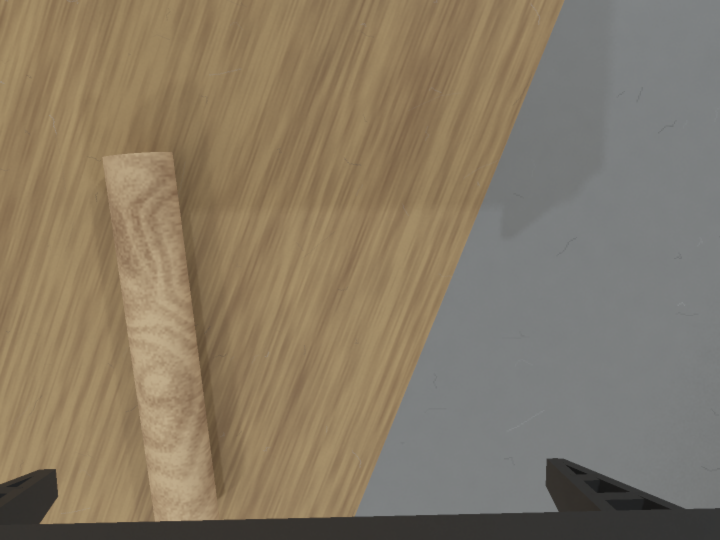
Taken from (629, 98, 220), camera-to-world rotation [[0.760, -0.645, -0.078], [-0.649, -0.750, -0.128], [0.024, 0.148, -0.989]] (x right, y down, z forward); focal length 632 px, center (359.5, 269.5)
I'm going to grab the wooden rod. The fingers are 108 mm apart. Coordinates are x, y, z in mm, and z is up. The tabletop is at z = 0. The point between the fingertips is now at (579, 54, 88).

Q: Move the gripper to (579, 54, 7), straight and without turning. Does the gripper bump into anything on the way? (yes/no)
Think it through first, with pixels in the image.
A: Path of the gripper's tip: (303, 477) to (318, 367)
Height above the table: 88 mm to 7 mm
After 67 mm, a finger hits the wooden rod at (149, 373).
Answer: yes

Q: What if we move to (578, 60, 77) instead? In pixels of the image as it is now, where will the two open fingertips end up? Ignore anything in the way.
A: (55, 446) and (512, 437)

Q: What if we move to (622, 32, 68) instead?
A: (281, 400) and (707, 392)
